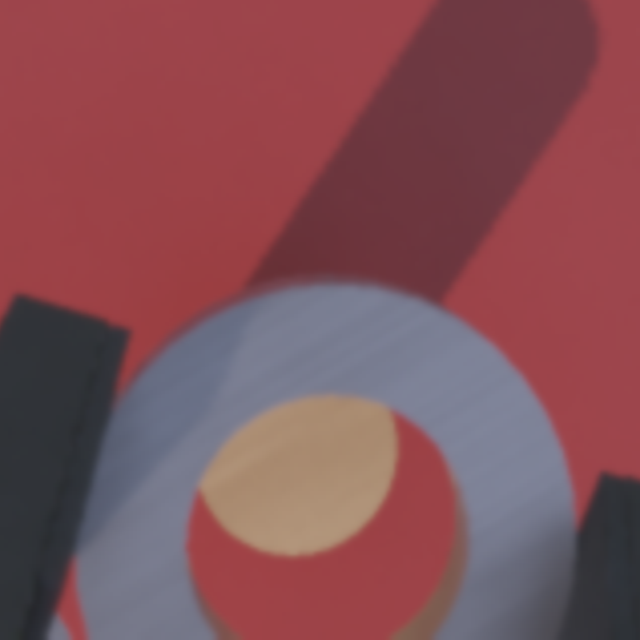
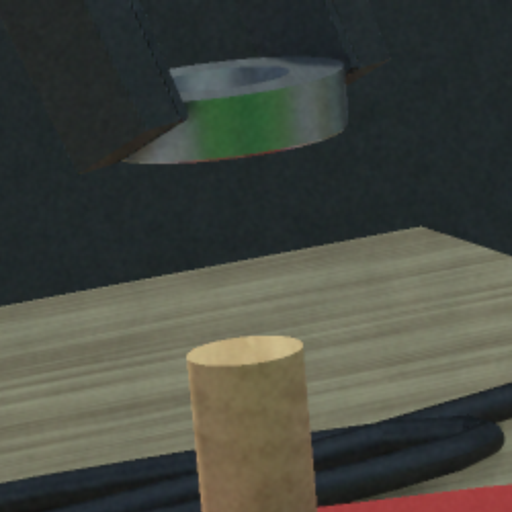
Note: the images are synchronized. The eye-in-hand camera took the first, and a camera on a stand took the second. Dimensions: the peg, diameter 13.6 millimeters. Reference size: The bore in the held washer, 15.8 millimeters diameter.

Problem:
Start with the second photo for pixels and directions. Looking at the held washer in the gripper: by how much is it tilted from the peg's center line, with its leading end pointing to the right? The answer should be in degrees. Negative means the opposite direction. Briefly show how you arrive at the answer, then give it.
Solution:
Leading end at (225, 138)
10 mm back along its center line: (216, 49)
If it were straight, that would be at (216, 49)
The difference has a component of 0.0 px to the left
At about 8.98 px/mm, that's 0.0 / 8.98 = 0.0 mm
Its rear end leans asin(0.0 / 10) = 0° that way
Final answer: 0
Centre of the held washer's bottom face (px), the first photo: (320, 518)
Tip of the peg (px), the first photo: (296, 450)
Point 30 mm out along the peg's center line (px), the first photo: (327, 537)
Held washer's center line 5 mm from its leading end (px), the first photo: (326, 535)
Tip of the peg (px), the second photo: (244, 350)
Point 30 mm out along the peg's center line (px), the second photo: (220, 90)
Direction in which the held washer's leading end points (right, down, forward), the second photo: [0.13, 0.92, 0.36]
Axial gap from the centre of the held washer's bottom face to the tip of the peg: 24.6 mm
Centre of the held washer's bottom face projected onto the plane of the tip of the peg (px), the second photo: (244, 350)
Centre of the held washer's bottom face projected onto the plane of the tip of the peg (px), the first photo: (296, 449)
